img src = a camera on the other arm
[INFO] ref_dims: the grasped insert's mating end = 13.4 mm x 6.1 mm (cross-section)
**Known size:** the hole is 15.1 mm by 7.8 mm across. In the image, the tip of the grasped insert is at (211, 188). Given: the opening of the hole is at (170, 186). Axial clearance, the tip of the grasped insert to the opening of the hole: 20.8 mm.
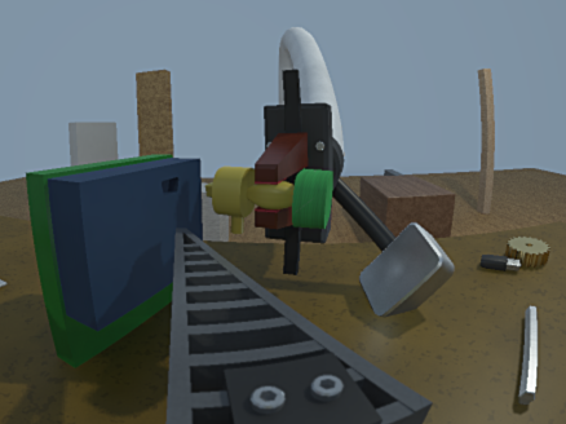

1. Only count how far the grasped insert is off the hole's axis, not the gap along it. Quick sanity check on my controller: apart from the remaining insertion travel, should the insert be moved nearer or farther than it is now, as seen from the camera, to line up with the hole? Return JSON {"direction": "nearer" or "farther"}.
{"direction": "nearer"}
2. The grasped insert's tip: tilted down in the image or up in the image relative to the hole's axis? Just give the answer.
up
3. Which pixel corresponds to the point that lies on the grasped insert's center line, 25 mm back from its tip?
(263, 193)
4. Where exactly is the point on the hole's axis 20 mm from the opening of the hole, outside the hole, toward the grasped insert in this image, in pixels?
(206, 189)
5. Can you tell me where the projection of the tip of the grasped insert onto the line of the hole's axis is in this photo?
(208, 189)
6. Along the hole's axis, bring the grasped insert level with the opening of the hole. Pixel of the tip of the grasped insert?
(173, 186)
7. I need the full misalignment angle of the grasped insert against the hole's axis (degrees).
2.2
